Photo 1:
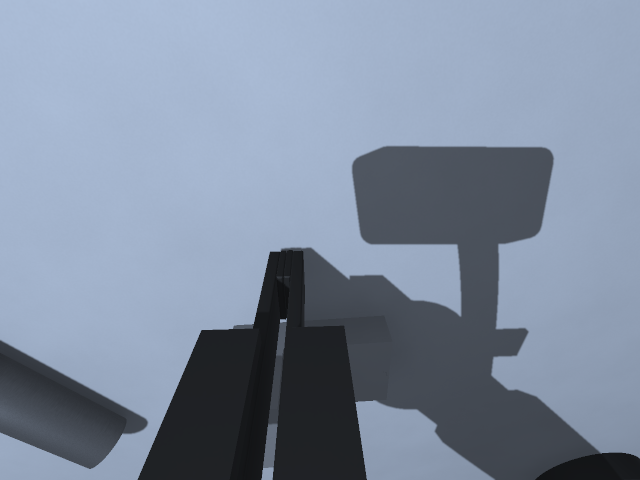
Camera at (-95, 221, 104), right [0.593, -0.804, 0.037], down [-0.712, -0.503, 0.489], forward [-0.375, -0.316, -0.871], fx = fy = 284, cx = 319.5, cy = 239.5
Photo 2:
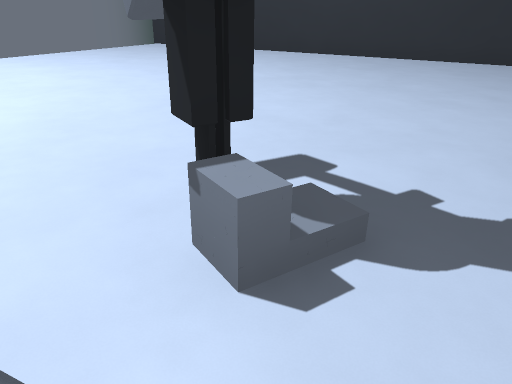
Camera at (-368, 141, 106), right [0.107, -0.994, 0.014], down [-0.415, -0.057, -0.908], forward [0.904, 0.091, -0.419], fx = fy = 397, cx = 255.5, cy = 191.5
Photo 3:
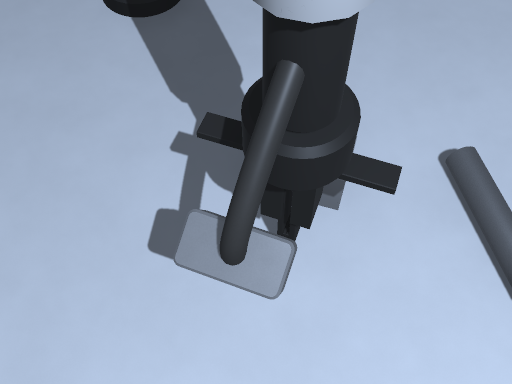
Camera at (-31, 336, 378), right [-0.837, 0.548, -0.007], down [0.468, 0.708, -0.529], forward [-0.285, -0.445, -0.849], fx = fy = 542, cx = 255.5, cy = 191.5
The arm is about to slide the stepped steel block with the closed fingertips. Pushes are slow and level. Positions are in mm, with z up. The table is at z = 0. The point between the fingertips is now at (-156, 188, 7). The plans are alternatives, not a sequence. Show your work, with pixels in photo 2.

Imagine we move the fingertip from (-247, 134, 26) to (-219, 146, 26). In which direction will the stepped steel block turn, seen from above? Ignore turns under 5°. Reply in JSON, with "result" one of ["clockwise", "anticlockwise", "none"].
Center of mass: (265, 219)
Path: (309, 256) to (279, 217)
The line of the push goes through the center of mass.
That leaves almost no lever to turn it.
Answer: {"result": "none"}

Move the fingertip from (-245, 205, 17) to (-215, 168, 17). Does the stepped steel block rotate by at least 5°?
Center of mass: (265, 219)
Path: (121, 259) to (229, 227)
The line of the push goes through the center of mass.
That leaves almost no lever to turn it.
Answer: No.

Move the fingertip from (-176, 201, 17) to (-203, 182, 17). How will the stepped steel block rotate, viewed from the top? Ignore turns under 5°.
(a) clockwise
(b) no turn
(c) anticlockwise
Center of mass: (265, 219)
Path: (182, 189) to (205, 213)
Looking along the push, its line passes 24 mm right of the center of mass.
Pushing on the right turns it counterclockwise.
Answer: c

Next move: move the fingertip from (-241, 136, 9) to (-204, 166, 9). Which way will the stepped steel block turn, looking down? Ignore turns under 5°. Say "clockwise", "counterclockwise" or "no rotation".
Center of mass: (265, 219)
Path: (301, 285) to (237, 232)
Looking along the push, its line passes 11 mm left of the center of mass.
Pushing on the left turns it clockwise.
Answer: clockwise
